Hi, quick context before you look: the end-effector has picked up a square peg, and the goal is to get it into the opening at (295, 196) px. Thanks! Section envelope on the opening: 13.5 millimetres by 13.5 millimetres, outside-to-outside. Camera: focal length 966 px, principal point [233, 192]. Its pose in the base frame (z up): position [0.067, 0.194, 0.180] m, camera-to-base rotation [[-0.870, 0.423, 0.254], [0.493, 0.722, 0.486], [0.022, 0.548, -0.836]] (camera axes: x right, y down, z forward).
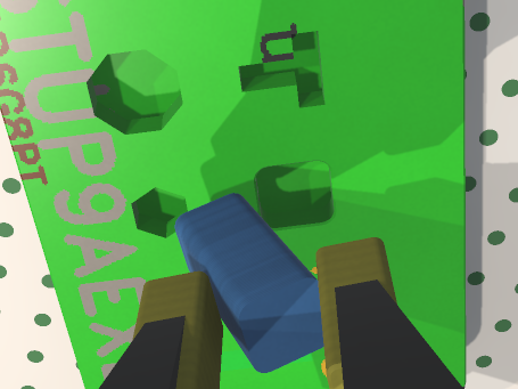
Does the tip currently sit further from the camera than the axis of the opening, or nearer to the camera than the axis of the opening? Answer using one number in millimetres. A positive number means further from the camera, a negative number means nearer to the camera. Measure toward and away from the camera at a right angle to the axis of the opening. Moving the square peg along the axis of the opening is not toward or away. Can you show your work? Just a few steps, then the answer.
Tip at [216, 235], opening at [295, 196]
Gap along the axis ≈ 9.3 mm
Pushed straight in, it lands at [216, 205]
Its miss has a component of 3.1 px further from the camera
Scale that way ≈ 4.57 px/mm
Offset = 3.1 / 4.57 = 0.7 mm
Answer: +0.7
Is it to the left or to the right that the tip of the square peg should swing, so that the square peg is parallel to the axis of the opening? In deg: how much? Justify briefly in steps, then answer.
Tip at [216, 235]
30 mm back along its center line: [284, 323]
If it were straight, that would be at [218, 353]
The difference has a component of 68.7 px to the right
At about 6.74 px/mm, that's 68.7 / 6.74 = 10.2 mm
Its back end leans asin(10.2 / 30) = 20° that way, so its tip points to the left
Answer: Right, 20 degrees
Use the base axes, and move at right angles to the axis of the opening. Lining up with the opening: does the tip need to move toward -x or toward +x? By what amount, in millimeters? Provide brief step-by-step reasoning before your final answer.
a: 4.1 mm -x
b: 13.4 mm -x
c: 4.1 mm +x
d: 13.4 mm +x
Move to the right ≈ 14.5 mm, along [-0.90, 0.43, 0.00]
Move further from the camera ≈ -0.7 mm, along [0.43, 0.90, 0.00]
x: 14.5 × -0.9 + -0.7 × 0.43 = -13.4 mm
Answer: b
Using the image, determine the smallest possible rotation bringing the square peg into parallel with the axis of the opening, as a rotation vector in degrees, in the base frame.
[3, 21, 0]
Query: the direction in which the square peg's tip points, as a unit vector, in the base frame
[0.35, -0.05, -0.93]
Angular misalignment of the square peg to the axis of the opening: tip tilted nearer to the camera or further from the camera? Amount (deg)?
Further, 6 degrees
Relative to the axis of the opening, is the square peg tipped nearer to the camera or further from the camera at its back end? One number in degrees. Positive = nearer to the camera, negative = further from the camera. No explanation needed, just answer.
+6
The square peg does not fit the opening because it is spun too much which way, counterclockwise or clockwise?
counterclockwise
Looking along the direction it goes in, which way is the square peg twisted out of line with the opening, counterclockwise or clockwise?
It's twisted 6° counterclockwise out of line.
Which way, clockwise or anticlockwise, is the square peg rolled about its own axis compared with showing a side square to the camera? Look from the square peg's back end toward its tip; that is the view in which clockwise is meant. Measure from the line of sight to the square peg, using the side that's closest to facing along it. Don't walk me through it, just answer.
Clockwise
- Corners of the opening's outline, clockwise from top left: [254, 169], [329, 160], [335, 221], [263, 230]
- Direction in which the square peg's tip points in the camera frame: [-0.35, -0.40, 0.85]
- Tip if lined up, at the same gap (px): [299, 225]
